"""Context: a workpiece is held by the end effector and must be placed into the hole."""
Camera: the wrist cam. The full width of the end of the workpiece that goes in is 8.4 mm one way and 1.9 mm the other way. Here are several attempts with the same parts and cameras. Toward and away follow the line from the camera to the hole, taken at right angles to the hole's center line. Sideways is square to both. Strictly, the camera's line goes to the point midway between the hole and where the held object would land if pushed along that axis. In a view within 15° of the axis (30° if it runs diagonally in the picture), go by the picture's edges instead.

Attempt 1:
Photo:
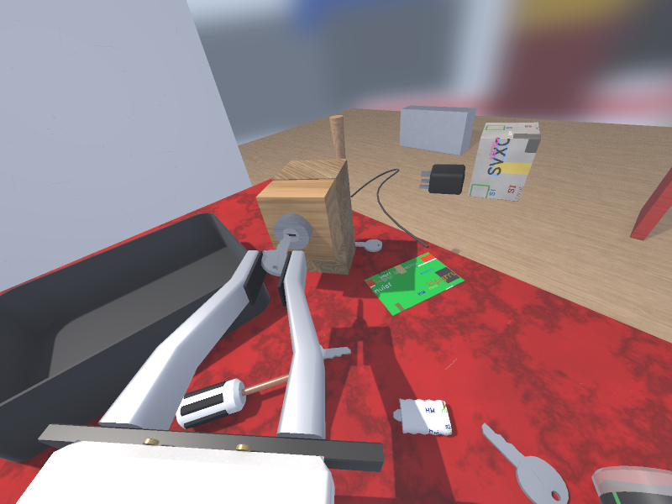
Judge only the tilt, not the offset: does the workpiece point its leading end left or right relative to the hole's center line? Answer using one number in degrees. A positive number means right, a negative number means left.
-8.5

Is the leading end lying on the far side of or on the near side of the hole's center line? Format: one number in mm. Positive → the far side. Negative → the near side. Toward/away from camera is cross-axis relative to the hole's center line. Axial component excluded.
-0.5

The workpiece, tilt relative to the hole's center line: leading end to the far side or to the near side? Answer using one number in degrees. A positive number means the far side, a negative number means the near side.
6.2
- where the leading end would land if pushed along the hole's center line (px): (288, 232)

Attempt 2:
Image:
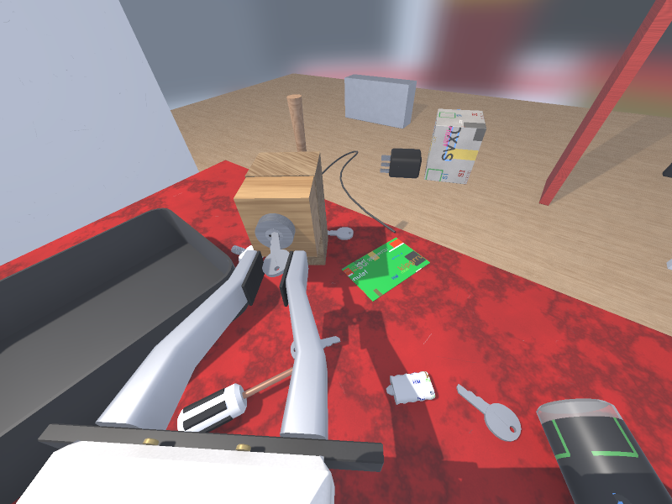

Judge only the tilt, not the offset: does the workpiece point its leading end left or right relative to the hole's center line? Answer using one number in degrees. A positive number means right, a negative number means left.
-15.7

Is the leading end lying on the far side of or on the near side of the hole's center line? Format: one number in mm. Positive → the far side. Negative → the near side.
-3.0

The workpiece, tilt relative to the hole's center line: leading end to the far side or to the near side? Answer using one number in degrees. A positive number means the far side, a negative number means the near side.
7.7
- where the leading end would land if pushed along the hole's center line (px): (273, 232)
